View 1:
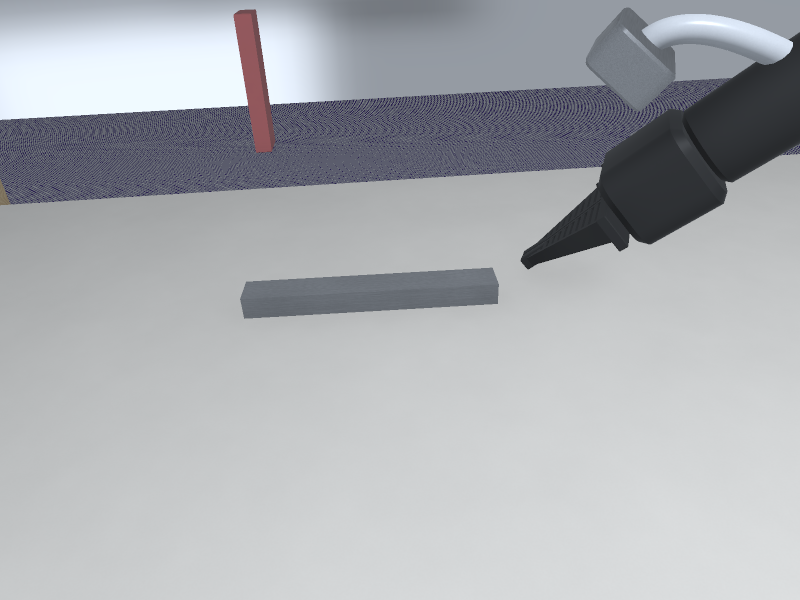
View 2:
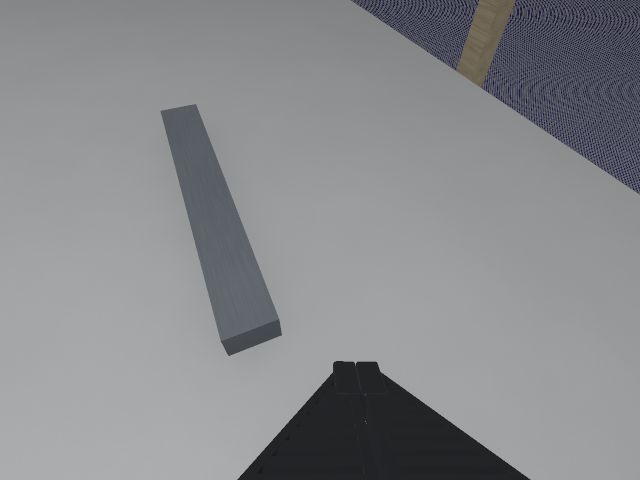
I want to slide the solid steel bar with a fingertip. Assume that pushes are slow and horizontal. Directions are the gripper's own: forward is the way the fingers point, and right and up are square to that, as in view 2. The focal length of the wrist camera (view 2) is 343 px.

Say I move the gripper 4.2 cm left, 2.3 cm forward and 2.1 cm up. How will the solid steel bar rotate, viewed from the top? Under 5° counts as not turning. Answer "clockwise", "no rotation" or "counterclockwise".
clockwise

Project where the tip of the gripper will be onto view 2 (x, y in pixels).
(245, 293)

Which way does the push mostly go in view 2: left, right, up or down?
left
